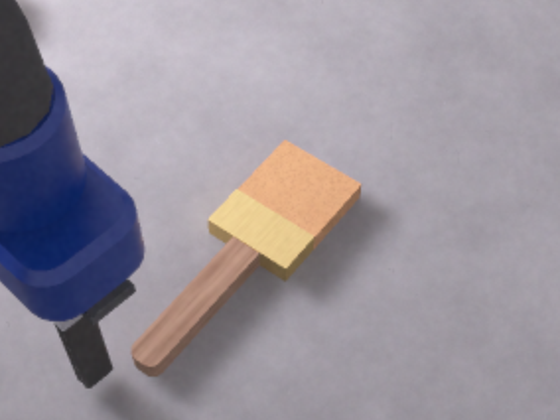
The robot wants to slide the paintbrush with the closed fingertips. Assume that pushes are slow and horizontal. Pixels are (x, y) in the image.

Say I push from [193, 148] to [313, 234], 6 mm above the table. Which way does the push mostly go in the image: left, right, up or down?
right

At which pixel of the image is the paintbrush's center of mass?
[254, 241]

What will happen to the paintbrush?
It slides, and turns clockwise by about 30° (seen from above).
